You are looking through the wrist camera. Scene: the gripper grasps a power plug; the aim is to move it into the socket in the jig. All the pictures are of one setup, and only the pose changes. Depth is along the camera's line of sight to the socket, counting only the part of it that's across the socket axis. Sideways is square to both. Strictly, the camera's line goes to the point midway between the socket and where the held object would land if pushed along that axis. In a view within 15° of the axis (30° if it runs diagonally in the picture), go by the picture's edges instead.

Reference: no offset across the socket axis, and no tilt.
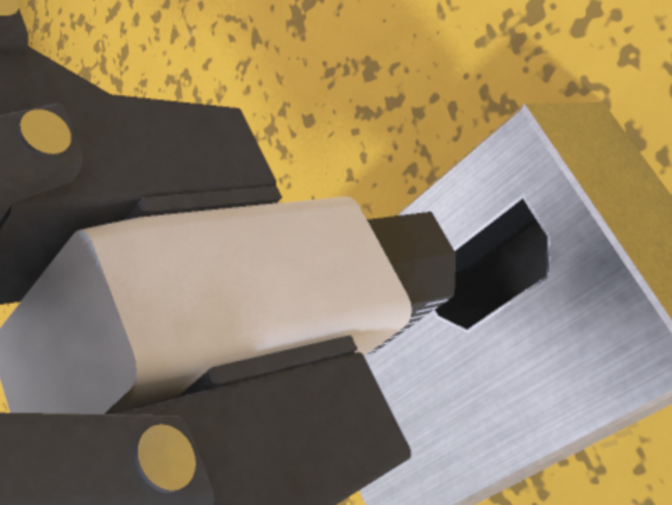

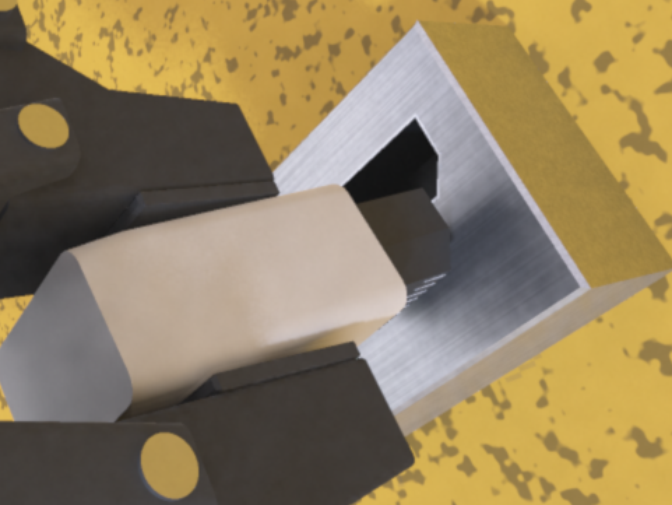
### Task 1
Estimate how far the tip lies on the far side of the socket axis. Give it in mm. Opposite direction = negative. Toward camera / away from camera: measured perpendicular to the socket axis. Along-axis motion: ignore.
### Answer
-3.7

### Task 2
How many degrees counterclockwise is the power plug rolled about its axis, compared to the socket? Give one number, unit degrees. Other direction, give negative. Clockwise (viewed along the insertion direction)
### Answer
1
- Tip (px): (394, 267)
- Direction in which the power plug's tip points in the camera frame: [0.79, -0.10, 0.61]
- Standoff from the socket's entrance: 4.0 mm

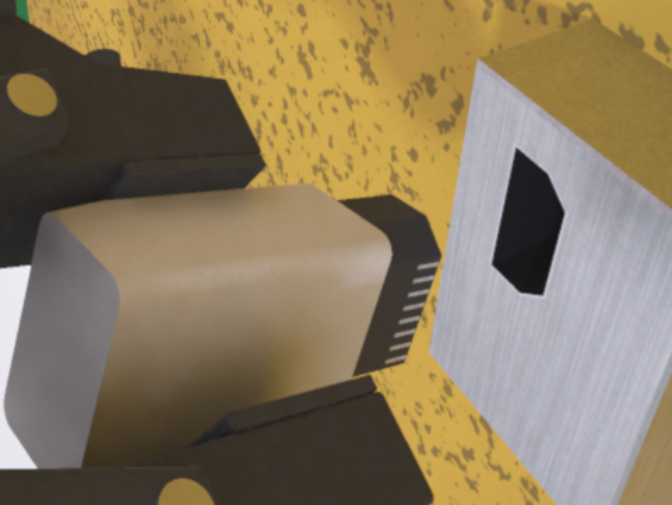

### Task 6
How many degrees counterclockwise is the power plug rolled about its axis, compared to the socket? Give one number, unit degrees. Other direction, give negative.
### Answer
9
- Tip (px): (395, 289)
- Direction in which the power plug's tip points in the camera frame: [0.79, 0.00, 0.61]
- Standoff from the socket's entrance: 19.6 mm

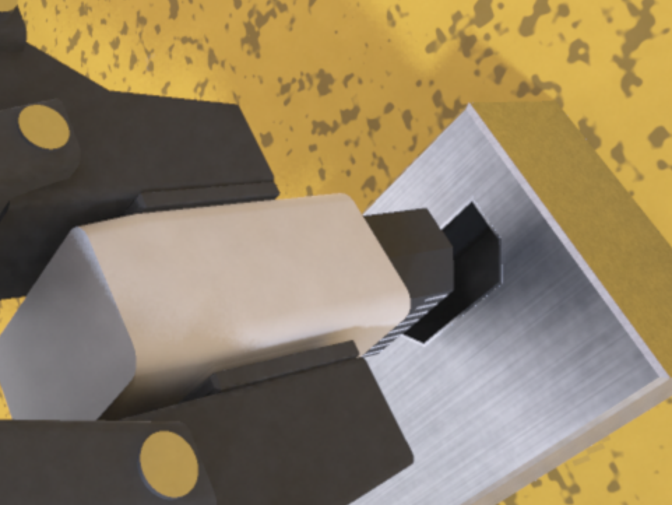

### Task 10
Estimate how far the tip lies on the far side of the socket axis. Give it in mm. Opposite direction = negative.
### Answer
-0.1

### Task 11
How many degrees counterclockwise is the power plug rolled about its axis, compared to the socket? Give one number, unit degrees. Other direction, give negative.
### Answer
0
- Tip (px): (395, 289)
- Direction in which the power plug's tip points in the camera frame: [0.79, 0.00, 0.61]
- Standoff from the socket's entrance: 8.2 mm

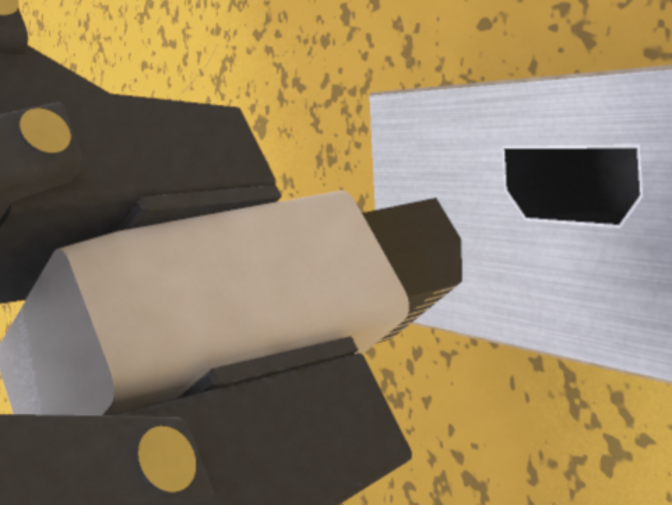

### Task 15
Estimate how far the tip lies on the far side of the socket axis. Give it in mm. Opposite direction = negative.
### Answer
3.6

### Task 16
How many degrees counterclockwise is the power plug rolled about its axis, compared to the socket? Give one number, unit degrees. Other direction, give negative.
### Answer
34
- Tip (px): (407, 276)
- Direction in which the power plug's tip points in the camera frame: [0.83, -0.08, 0.55]
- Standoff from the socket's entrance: 24.5 mm

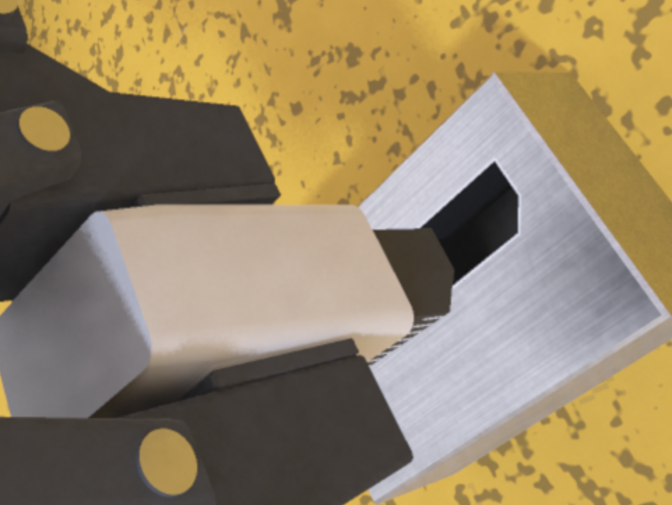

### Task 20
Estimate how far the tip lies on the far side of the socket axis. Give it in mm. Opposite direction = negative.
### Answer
-3.2

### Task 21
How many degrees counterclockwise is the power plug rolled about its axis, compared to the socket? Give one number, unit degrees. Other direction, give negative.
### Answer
-2
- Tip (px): (390, 306)
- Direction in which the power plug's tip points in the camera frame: [0.76, 0.08, 0.64]
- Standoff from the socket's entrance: 20.7 mm

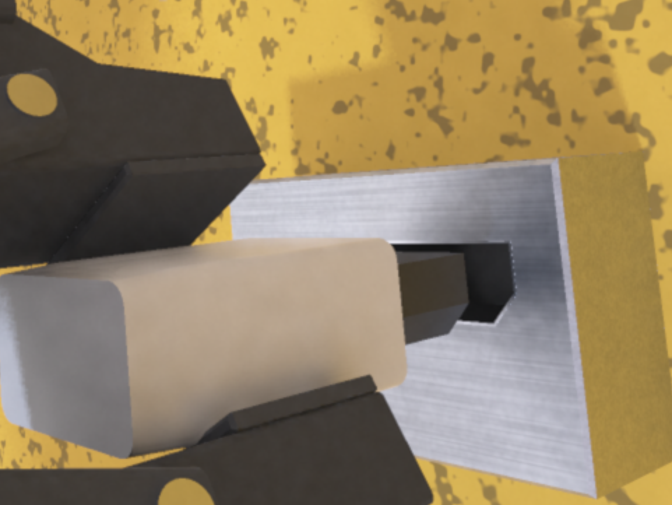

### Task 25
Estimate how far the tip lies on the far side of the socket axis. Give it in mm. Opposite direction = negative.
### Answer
-0.1

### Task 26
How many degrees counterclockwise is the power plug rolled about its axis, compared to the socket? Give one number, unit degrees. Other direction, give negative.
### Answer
0
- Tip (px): (396, 290)
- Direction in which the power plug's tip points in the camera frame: [0.79, 0.00, 0.61]
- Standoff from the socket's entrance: 8.1 mm
